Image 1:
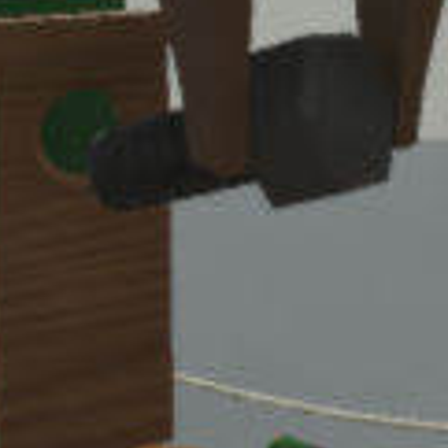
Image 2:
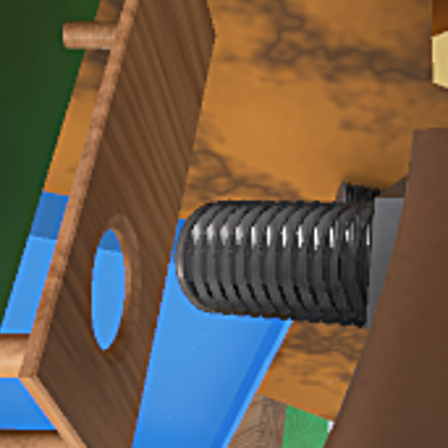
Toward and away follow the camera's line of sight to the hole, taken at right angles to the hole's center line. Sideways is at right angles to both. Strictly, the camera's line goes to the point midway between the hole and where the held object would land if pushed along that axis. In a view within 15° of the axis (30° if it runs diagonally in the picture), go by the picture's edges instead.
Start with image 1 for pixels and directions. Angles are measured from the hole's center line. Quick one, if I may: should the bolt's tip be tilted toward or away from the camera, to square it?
Away
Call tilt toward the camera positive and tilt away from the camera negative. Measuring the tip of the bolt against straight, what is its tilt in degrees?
+15°
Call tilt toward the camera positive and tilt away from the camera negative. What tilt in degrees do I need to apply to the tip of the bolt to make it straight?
-15°
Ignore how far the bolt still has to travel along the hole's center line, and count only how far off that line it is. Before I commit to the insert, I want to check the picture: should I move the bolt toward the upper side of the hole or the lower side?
Move it toward the upper side in the picture.
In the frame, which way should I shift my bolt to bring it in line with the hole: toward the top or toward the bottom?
top
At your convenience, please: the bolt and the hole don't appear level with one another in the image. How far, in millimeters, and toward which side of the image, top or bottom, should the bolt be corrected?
Toward the top, 4 mm
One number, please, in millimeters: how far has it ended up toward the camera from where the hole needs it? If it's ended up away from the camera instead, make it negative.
-3 mm
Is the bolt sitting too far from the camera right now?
Yes
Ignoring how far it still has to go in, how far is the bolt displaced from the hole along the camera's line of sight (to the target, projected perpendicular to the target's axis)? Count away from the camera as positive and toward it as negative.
+3 mm
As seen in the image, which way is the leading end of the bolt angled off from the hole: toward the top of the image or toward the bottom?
bottom
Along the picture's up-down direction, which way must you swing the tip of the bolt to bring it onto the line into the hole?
Upward
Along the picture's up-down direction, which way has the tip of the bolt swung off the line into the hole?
Downward
